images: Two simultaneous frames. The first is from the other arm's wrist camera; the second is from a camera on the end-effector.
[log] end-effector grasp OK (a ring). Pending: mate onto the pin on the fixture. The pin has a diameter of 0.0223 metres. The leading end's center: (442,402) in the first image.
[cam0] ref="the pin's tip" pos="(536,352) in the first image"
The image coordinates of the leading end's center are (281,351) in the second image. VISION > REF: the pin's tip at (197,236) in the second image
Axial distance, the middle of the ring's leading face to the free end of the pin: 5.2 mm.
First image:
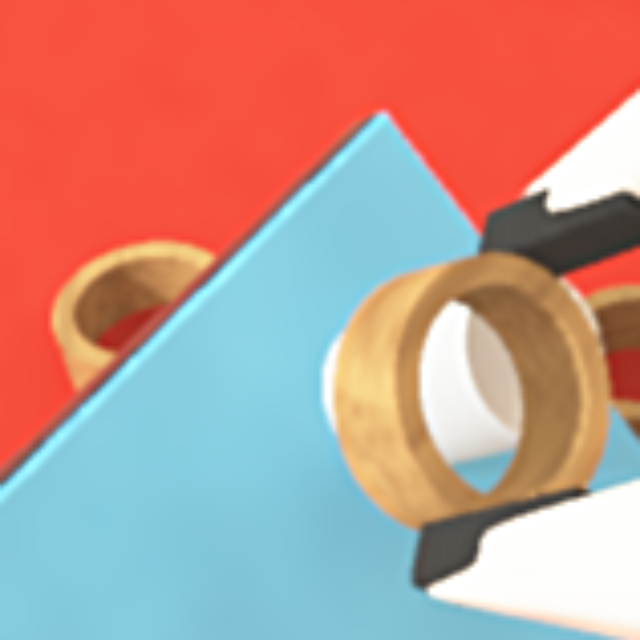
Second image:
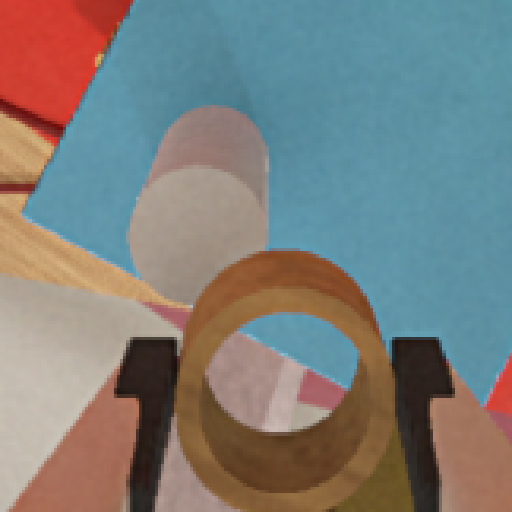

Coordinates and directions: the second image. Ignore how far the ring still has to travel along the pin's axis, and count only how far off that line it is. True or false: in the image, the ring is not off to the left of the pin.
True
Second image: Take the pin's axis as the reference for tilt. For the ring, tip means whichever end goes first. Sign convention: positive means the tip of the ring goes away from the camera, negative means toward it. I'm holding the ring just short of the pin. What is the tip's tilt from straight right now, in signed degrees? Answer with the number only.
2.7
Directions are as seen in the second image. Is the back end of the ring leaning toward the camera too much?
Yes
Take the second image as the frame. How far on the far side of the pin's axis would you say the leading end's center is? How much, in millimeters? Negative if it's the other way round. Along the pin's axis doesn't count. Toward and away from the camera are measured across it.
14.1
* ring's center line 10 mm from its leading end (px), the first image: (496,392)
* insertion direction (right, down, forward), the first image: [-0.67, 0.17, 0.72]
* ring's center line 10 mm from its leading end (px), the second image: (285,392)
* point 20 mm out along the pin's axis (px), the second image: (182,307)
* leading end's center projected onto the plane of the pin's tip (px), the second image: (281,331)
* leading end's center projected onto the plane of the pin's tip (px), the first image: (416,409)
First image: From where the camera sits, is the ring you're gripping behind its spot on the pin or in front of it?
In front
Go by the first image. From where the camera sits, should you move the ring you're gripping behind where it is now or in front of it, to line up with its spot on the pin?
Behind
